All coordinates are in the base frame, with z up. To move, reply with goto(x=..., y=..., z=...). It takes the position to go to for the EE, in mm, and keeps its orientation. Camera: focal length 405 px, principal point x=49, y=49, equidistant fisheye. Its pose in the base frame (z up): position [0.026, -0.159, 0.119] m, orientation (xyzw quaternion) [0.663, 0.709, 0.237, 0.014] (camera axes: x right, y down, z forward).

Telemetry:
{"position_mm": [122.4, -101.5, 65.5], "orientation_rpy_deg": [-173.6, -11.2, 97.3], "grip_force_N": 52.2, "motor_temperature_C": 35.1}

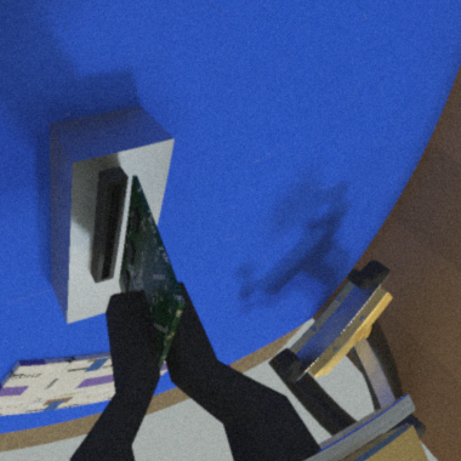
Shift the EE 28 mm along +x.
goto(x=150.4, y=-101.5, z=65.5)

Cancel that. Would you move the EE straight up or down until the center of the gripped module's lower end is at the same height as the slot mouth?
goto(x=122.4, y=-101.5, z=60.0)
